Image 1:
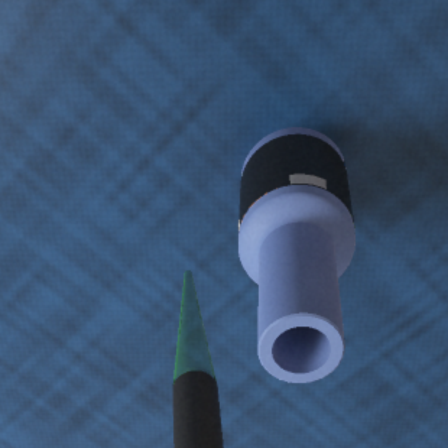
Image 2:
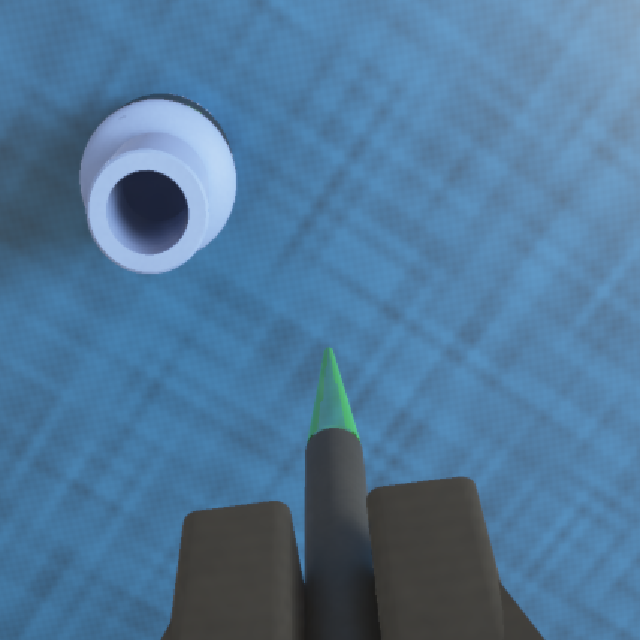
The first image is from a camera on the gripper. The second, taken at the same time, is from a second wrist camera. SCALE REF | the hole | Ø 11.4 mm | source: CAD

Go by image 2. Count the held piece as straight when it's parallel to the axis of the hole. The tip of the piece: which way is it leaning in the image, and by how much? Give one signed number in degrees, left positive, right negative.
-5°
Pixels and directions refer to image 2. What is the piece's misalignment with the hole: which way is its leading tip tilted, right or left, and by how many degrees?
Right, 5 degrees
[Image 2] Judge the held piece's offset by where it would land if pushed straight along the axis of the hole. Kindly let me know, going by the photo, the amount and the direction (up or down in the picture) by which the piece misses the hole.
Down, 18.0 mm
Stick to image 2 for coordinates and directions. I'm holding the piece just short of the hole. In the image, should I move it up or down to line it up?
up
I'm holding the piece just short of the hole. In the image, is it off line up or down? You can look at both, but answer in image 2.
down
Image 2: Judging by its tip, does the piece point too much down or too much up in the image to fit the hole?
up
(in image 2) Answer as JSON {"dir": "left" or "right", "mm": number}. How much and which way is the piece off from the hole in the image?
{"dir": "right", "mm": 24.4}
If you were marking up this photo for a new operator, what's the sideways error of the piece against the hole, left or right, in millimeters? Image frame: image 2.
Right, 24.4 mm
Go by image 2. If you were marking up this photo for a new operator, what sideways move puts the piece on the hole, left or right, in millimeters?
Left, 24.4 mm
